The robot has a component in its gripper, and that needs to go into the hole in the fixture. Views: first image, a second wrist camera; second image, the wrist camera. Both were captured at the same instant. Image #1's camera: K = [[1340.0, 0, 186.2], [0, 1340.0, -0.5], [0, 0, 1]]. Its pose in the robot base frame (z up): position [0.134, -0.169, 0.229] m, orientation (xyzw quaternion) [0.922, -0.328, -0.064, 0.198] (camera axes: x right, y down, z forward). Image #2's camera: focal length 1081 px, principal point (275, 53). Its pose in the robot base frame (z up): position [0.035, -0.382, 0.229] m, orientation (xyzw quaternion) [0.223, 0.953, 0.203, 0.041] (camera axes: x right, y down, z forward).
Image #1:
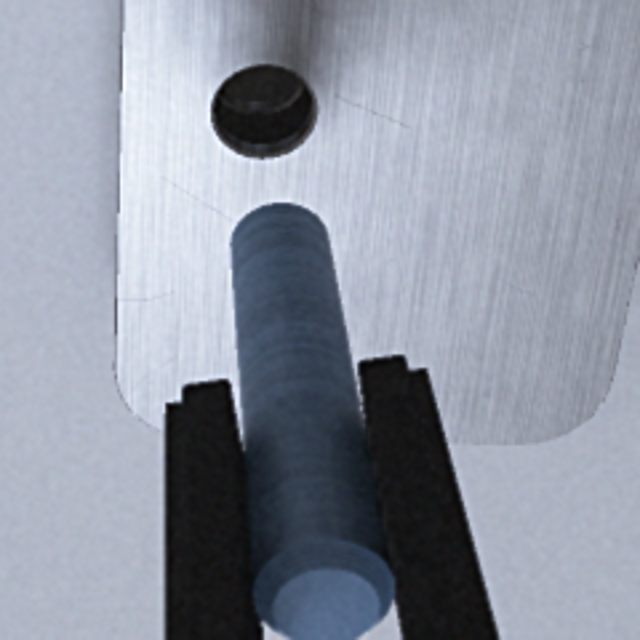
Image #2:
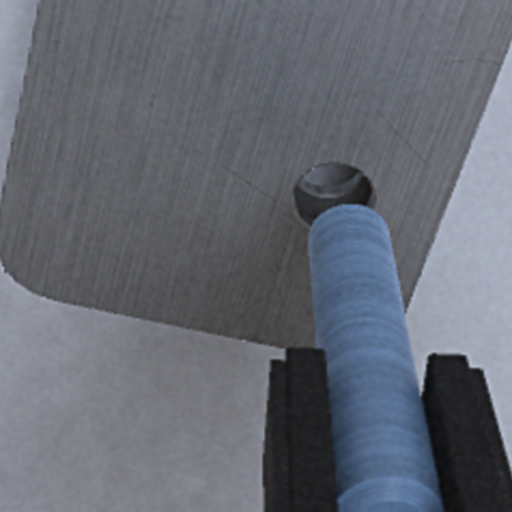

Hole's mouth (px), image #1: (264, 112)
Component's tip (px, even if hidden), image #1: (278, 237)
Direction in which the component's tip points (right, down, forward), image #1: [-0.01, -0.40, 0.92]
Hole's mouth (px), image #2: (333, 199)
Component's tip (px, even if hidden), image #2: (347, 232)
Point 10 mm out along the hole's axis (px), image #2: (336, 225)
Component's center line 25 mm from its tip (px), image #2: (359, 315)
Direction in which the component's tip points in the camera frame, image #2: [-0.01, -0.41, 0.91]
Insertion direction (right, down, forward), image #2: [-0.01, -0.41, 0.91]
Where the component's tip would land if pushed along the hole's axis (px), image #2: (339, 166)
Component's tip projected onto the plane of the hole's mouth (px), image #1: (267, 154)
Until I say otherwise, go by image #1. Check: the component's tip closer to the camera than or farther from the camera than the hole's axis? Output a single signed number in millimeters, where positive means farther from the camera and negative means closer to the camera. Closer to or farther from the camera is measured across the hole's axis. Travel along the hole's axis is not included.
8.3
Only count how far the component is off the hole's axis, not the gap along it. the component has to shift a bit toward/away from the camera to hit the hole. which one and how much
toward, 8.3 mm
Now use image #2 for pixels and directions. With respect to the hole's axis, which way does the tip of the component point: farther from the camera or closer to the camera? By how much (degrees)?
0.3° closer
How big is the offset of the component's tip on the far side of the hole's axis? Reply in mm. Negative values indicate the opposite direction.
-8.0
